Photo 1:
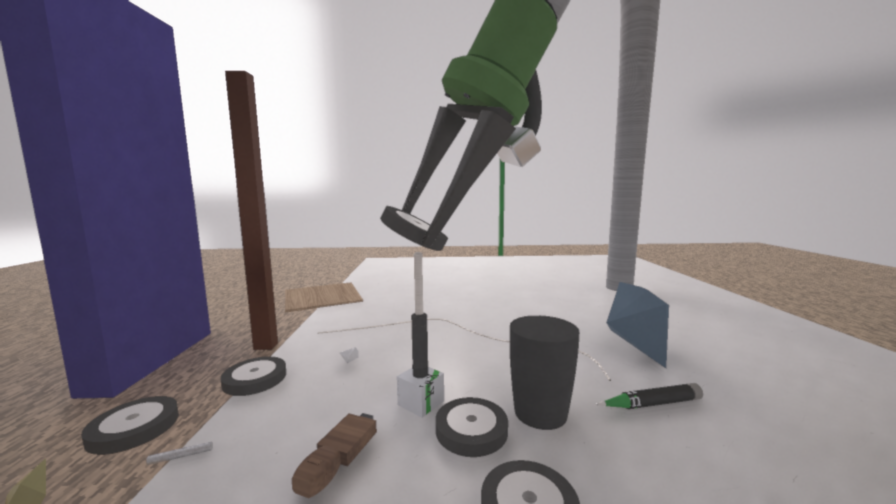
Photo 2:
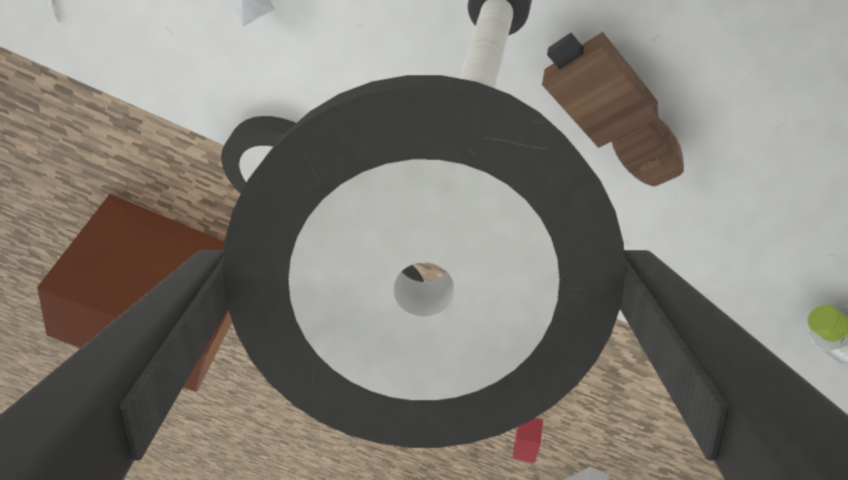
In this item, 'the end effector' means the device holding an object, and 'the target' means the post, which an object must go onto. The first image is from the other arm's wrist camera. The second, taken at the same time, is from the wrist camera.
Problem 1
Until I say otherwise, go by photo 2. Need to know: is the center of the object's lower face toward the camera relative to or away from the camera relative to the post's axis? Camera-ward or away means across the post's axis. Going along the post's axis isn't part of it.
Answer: Away
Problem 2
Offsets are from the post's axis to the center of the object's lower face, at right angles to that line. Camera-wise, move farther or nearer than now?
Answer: Nearer
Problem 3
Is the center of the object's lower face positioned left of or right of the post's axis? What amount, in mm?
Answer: 0 mm
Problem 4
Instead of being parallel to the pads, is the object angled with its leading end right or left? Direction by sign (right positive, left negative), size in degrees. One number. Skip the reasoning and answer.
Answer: 0.0
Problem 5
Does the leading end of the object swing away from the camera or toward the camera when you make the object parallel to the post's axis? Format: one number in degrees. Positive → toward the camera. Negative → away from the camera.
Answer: +27.8
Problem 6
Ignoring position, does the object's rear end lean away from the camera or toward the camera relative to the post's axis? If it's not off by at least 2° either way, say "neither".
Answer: Toward
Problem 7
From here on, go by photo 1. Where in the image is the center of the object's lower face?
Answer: [411, 234]
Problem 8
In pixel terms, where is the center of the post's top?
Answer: [417, 252]
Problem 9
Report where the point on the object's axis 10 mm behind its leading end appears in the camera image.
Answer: [417, 223]
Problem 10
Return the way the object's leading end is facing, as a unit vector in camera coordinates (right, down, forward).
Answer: [-0.47, 0.87, 0.15]
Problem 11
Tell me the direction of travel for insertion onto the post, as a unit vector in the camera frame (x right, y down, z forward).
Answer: [0.00, 0.99, 0.17]
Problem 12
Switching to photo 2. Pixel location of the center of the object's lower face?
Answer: [423, 257]
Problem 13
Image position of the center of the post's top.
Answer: [451, 172]
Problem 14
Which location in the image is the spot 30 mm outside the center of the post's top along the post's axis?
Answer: [408, 322]
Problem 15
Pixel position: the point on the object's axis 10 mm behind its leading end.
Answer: [423, 287]
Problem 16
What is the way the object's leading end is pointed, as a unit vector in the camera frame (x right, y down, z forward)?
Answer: [0.00, -0.39, 0.92]
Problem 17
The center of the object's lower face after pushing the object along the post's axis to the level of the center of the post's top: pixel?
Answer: [443, 191]
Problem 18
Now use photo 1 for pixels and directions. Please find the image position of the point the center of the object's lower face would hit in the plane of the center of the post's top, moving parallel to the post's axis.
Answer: [411, 252]
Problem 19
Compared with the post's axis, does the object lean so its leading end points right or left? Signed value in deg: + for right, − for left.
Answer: -28.4
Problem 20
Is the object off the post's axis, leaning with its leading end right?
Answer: No
